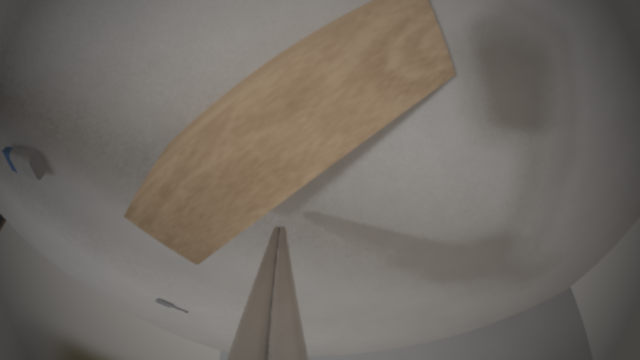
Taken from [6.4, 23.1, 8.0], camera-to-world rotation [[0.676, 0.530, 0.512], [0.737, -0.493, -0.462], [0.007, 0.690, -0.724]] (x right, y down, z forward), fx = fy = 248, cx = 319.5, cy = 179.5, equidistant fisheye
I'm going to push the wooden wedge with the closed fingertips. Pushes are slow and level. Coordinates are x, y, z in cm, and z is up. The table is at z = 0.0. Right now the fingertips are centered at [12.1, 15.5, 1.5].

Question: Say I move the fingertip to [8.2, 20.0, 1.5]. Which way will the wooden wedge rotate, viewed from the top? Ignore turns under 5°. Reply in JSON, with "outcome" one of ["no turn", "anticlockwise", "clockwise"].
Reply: {"outcome": "anticlockwise"}

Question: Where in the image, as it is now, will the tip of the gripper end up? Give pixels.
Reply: [280, 109]

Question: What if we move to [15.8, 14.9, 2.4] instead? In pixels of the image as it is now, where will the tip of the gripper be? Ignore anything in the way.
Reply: [324, 275]

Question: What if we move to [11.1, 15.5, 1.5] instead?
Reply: [263, 219]
